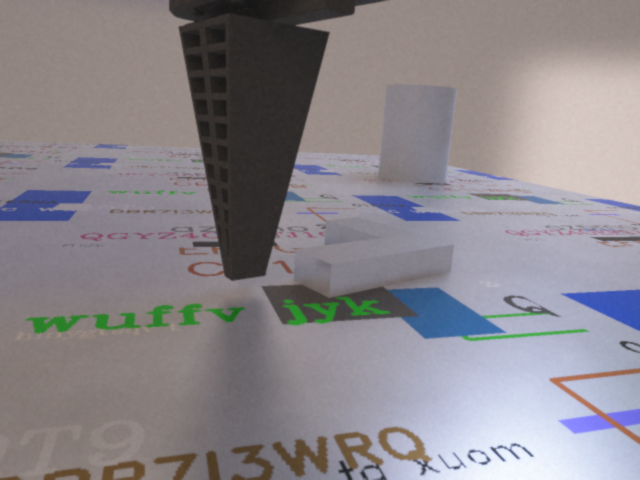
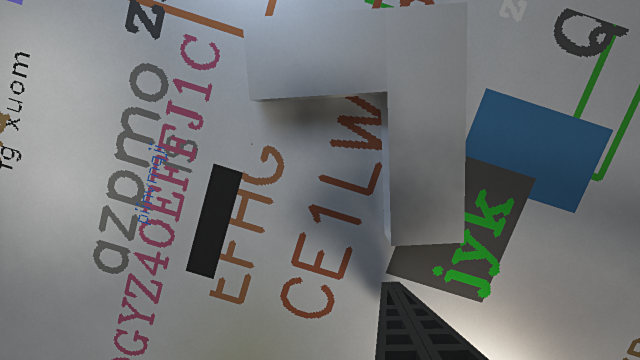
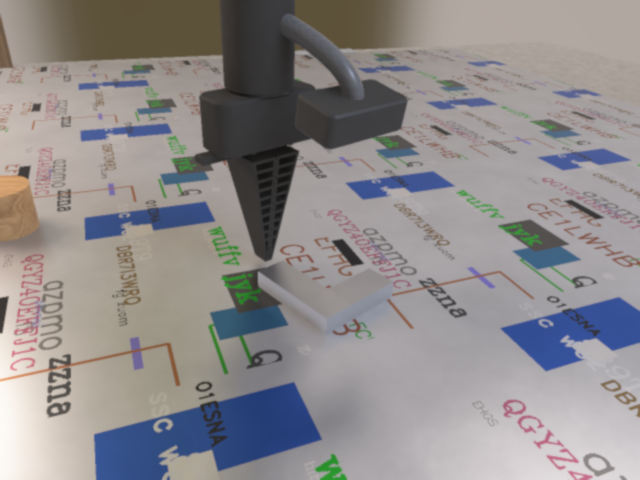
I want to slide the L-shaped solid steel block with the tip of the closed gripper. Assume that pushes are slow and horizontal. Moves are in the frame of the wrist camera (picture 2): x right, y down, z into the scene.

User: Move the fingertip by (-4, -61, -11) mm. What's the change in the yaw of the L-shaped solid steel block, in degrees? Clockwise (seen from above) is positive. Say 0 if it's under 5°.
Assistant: 0

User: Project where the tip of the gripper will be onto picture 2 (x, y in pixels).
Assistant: (385, 141)

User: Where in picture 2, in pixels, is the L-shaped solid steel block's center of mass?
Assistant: (383, 105)

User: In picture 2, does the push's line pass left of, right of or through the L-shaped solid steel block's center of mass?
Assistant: Through it

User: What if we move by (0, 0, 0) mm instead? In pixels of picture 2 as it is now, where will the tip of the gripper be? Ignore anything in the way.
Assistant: (390, 301)

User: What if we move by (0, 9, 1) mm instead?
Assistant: (389, 322)

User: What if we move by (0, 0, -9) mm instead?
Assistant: (395, 308)
